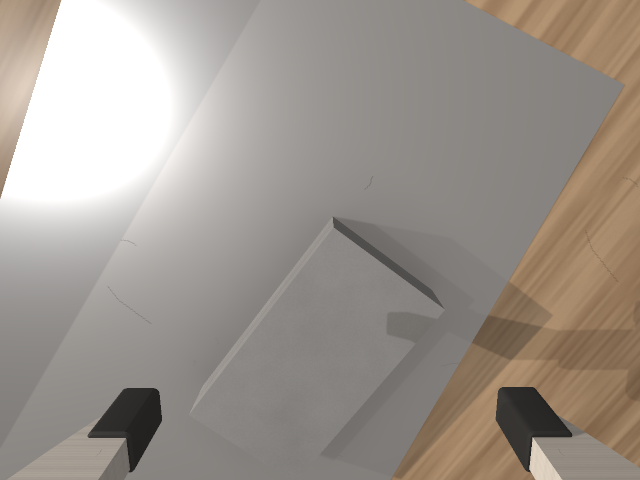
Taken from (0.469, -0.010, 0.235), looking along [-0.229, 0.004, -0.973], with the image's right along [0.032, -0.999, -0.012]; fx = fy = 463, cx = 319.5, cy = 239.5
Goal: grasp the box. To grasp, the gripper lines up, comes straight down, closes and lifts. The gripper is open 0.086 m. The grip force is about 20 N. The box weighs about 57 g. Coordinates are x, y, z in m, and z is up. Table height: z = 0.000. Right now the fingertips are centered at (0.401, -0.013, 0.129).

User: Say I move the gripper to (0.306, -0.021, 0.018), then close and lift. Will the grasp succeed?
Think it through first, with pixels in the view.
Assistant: Open fingertips: (255, 444) and (415, 444)
Their height above the table: 0.018 m
Way in: a finger hits the box at (249, 448).
Answer: No

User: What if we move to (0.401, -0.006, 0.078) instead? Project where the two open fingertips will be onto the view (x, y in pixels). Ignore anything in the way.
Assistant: (189, 323) and (424, 322)

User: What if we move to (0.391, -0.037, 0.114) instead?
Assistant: (261, 406) and (555, 406)

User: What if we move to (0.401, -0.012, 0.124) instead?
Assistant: (161, 394) and (483, 393)

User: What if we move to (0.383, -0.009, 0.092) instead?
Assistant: (188, 388) and (438, 387)

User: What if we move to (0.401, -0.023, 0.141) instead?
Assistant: (186, 435) and (557, 435)

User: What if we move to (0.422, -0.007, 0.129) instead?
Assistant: (130, 327) and (478, 326)

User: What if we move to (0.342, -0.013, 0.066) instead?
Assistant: (219, 444) and (425, 444)

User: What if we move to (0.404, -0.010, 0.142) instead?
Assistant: (127, 423) and (502, 422)
